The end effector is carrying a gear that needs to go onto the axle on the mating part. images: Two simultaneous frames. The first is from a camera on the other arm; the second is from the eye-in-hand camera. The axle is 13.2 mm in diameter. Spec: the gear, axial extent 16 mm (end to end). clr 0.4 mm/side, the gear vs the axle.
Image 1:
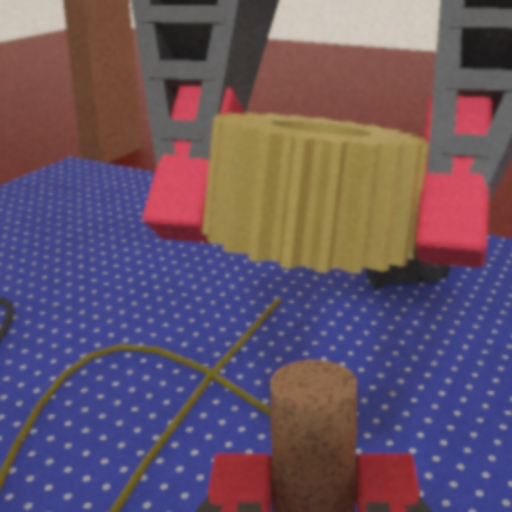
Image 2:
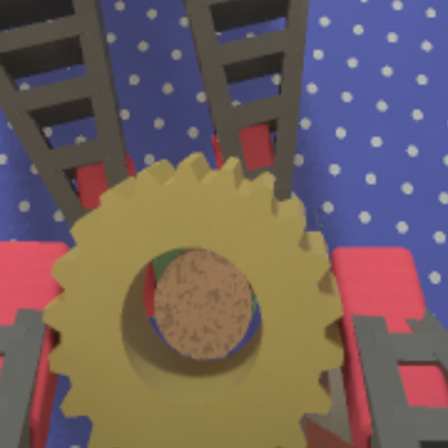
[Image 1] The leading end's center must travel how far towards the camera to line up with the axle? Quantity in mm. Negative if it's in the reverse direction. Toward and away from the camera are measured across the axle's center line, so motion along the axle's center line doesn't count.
-2.7

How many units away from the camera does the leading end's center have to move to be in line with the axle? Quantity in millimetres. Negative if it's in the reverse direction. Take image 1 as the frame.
2.7

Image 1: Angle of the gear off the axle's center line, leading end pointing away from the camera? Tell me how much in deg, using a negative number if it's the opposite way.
-6

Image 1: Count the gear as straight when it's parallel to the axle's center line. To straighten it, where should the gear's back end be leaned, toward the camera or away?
It should be leaned toward the camera.
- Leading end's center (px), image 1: (308, 238)
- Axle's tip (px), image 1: (313, 382)
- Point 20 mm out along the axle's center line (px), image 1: (313, 258)
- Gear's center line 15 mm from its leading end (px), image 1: (320, 133)
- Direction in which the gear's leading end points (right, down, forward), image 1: [-0.11, 0.99, 0.10]
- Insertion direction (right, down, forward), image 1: [0.00, 0.98, 0.21]
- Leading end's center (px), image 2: (204, 291)
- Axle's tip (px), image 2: (203, 303)
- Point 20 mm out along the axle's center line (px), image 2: (203, 316)
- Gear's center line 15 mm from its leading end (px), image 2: (191, 322)
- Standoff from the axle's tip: 24.0 mm
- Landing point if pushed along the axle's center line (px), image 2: (203, 280)
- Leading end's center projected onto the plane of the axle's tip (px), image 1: (308, 392)

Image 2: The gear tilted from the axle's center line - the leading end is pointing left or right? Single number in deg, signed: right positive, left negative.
5

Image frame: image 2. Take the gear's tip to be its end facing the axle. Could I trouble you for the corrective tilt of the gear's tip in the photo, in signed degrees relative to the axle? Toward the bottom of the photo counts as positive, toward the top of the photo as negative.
+7°

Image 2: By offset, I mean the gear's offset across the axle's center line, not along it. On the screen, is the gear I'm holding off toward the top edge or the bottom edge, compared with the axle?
top

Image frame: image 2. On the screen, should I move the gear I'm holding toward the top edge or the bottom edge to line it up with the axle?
bottom
